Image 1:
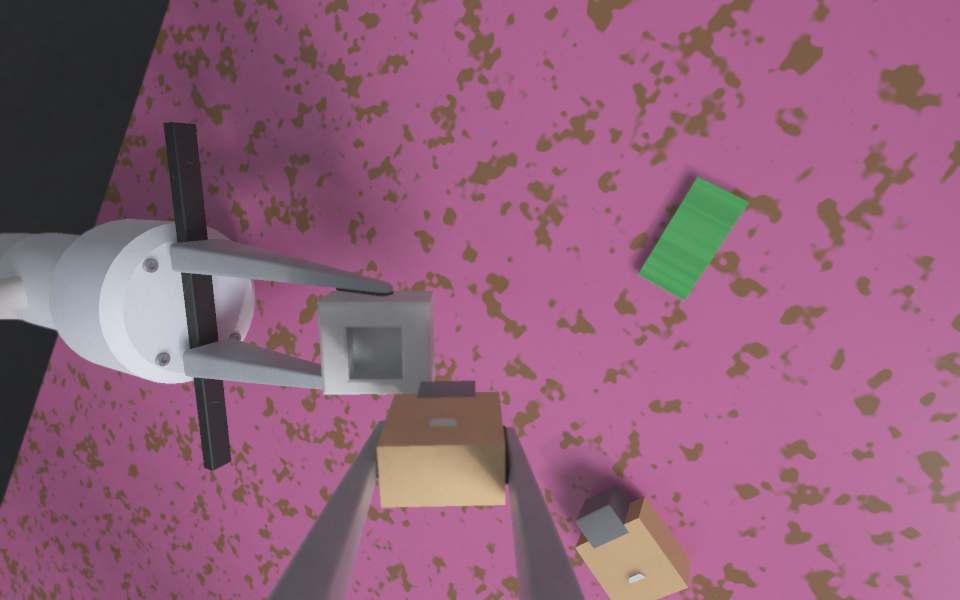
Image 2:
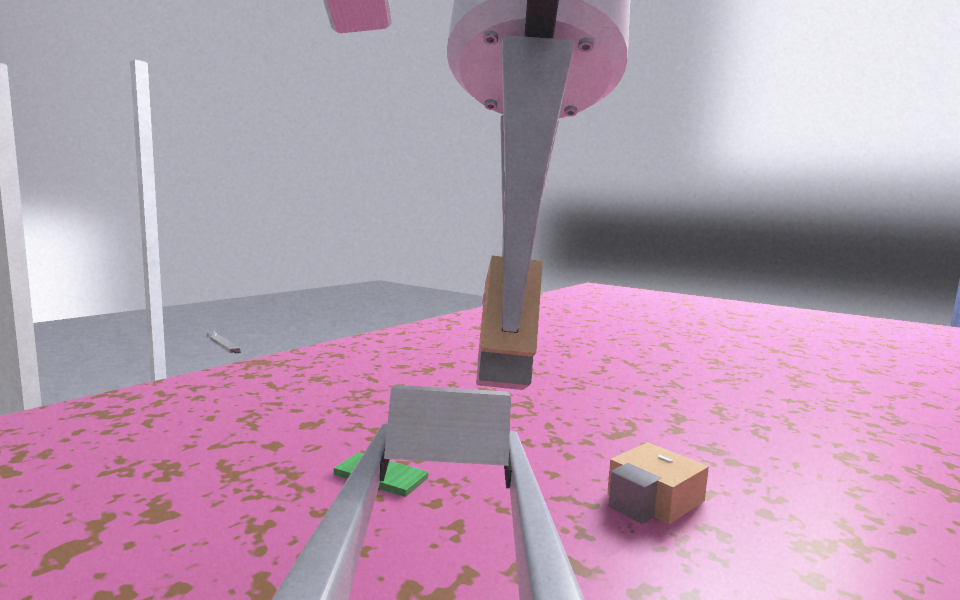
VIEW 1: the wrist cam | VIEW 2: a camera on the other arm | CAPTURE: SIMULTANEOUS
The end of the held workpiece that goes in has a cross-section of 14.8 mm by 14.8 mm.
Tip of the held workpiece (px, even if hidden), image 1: [449, 404]
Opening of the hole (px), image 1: [374, 354]
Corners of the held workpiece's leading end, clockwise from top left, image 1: [422, 381], [474, 380], [475, 427], [424, 428]
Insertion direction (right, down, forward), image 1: [-0.02, -0.22, 0.98]
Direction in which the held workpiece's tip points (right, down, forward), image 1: [-0.01, -0.25, 0.97]
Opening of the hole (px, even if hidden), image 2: [457, 394]
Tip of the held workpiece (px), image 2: [502, 385]
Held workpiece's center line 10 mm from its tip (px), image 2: [505, 351]
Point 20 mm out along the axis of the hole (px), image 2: [462, 316]
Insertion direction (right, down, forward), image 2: [-0.06, 0.96, -0.26]
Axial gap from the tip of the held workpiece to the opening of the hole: 5 mm
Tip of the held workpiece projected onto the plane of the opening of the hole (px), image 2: [501, 403]
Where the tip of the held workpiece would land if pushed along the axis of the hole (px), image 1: [449, 397]

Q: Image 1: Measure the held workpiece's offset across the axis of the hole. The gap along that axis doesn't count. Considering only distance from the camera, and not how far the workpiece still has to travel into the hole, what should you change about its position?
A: Move it closer to the camera

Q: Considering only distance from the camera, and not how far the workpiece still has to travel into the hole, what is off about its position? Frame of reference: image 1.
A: It is too far from the camera

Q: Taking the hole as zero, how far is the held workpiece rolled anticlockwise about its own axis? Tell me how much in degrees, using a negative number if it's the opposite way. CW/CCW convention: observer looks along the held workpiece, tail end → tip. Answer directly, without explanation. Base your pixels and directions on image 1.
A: 1

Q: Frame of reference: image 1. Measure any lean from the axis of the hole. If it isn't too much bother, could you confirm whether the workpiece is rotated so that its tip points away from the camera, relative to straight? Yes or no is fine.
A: No

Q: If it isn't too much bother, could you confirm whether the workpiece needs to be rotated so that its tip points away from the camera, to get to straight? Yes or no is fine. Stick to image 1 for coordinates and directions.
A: Yes

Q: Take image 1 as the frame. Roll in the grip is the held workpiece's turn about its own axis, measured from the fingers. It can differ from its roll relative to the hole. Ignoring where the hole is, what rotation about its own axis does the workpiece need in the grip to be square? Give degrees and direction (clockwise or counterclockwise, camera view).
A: 5° clockwise

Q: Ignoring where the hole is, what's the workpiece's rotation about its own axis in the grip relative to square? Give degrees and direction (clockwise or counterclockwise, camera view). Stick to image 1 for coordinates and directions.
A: 5° counterclockwise
